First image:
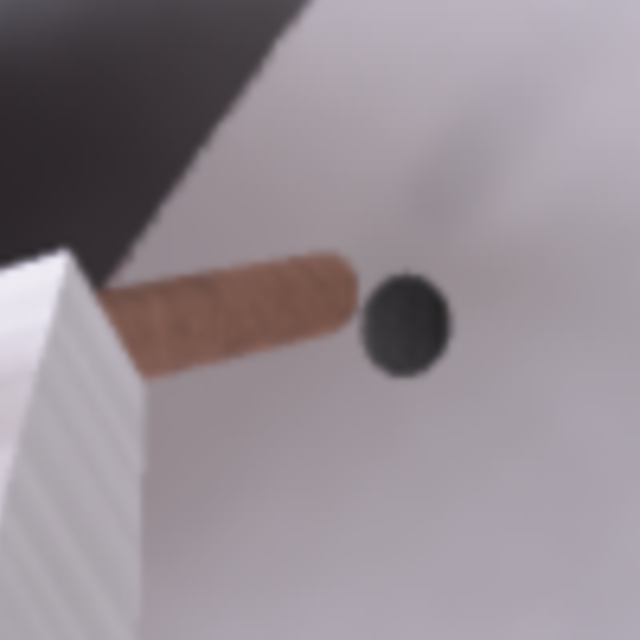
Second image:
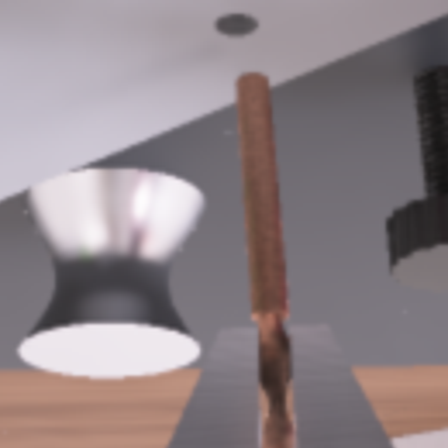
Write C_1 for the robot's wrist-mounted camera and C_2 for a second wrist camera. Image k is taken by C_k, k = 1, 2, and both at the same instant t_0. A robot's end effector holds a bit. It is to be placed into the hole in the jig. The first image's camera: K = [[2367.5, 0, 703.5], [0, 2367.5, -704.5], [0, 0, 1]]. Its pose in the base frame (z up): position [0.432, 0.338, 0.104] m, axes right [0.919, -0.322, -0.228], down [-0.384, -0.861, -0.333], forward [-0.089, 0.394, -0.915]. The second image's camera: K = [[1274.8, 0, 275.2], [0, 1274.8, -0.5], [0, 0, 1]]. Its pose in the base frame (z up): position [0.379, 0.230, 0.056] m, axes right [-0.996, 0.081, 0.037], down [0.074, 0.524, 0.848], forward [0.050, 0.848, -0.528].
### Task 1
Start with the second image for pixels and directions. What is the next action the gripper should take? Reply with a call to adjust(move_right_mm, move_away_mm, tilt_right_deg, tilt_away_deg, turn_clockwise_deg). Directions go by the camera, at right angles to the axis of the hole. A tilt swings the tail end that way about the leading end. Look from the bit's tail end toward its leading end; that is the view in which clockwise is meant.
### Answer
adjust(-1.5, -2.1, -2, 1, 0)
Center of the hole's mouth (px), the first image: [405, 325]
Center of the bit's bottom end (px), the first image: [327, 292]
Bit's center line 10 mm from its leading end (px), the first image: [230, 312]
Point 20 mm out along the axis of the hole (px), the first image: [234, 357]
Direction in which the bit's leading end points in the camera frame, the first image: [0.26, 0.30, 0.92]
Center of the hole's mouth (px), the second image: [236, 25]
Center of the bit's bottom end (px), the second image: [252, 78]
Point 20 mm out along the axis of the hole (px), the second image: [240, 201]
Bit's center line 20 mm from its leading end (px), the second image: [266, 259]
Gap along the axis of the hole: 5.4 mm
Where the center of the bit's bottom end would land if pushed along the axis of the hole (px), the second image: [250, 34]
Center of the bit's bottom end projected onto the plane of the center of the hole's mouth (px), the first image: [368, 286]
